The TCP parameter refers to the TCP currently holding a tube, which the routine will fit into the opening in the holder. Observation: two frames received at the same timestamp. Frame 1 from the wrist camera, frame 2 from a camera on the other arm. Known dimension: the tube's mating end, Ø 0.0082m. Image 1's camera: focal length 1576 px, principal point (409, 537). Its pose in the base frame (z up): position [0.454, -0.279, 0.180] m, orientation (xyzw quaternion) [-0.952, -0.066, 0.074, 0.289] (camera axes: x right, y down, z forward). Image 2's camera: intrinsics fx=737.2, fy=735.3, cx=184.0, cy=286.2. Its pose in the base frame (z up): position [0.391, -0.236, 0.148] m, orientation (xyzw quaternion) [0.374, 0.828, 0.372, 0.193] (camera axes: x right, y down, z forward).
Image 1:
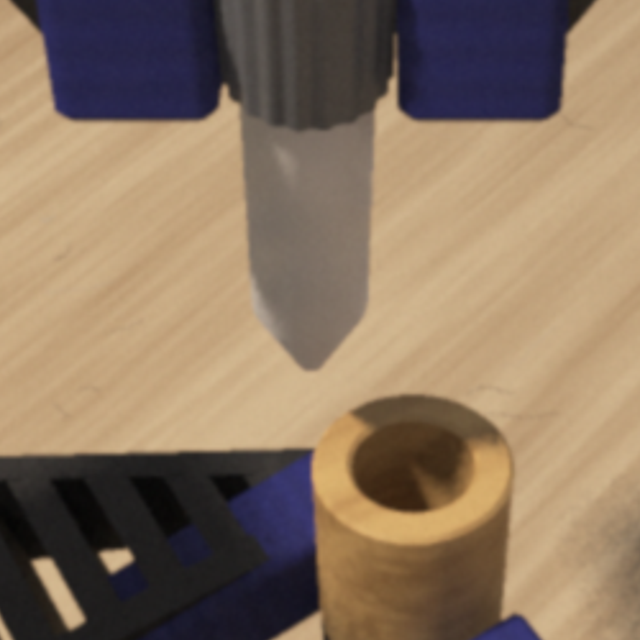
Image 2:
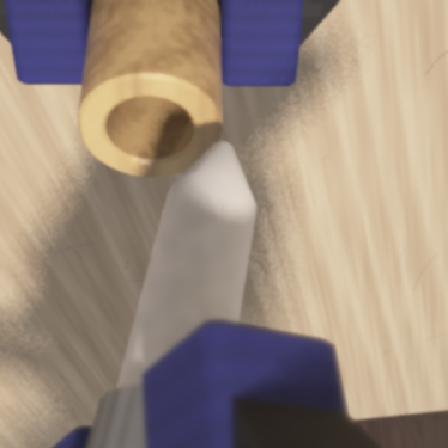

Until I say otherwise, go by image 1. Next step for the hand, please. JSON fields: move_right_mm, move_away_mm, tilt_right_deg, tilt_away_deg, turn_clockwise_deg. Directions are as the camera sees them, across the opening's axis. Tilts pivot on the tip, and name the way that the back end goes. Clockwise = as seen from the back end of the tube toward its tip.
{"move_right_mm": 7.5, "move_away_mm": -4.5, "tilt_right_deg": -2, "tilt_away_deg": 10, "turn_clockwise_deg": 0}
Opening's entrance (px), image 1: (413, 462)
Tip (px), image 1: (310, 360)
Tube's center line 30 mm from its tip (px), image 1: (306, 50)
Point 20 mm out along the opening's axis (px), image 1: (416, 259)
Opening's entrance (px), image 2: (149, 131)
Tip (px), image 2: (223, 149)
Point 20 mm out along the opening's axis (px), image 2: (140, 290)
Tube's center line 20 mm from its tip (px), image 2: (186, 320)
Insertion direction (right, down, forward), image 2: [0.02, -0.84, 0.54]
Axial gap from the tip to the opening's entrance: 6.6 mm
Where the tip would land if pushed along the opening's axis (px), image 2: (222, 100)
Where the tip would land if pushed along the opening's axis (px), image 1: (314, 421)
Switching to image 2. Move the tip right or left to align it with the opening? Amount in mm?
Left, 7.5 mm
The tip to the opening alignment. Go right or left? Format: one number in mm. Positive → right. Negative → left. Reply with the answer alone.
-7.5
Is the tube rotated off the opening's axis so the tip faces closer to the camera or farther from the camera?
Farther
